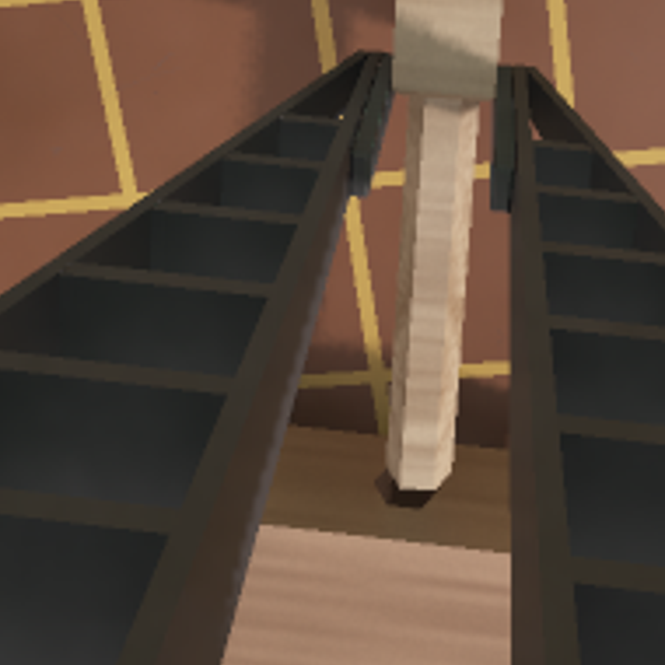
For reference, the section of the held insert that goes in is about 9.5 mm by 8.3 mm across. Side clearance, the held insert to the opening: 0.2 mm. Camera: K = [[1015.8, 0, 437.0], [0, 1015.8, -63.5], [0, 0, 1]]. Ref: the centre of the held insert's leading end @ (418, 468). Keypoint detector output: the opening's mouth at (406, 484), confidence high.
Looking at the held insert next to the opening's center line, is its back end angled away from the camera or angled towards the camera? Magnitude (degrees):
Away, 3 degrees

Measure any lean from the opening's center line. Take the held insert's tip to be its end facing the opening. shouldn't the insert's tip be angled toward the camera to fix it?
no

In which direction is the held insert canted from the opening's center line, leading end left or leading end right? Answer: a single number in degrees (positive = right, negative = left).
1

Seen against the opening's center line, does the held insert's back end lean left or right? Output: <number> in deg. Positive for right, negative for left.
-1

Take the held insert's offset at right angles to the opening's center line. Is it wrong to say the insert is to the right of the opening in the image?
No

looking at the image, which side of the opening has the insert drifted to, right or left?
right

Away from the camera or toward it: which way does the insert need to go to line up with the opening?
away

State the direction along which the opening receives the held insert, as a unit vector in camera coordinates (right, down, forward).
[-0.08, 0.97, 0.24]

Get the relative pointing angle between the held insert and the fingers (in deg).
93 degrees

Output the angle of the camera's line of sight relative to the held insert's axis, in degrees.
52 degrees

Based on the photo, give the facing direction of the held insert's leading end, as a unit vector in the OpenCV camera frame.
[-0.06, 0.98, 0.18]

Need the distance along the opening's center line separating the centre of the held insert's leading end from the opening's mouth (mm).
5 mm

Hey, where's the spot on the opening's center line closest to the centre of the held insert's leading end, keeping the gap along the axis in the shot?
(409, 455)

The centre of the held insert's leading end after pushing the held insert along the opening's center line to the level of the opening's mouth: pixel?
(416, 498)
